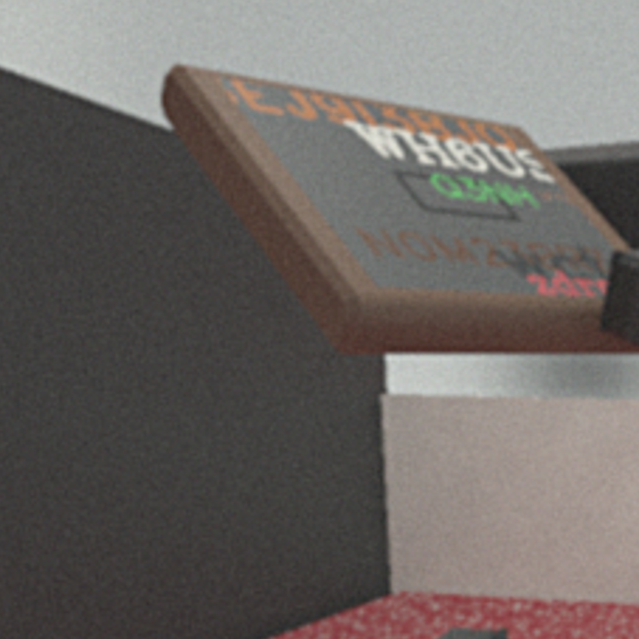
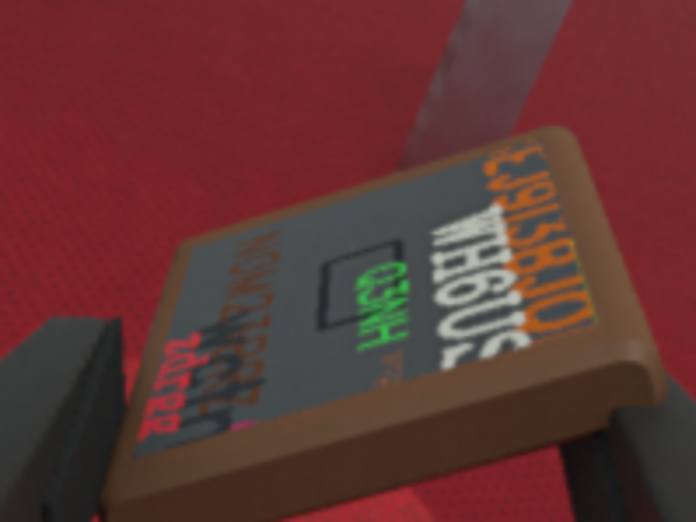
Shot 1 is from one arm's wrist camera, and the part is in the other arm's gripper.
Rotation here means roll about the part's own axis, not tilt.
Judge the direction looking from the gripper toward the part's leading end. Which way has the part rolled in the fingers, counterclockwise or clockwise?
Counterclockwise
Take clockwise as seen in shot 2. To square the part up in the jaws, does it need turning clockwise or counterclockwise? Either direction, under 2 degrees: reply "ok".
Clockwise
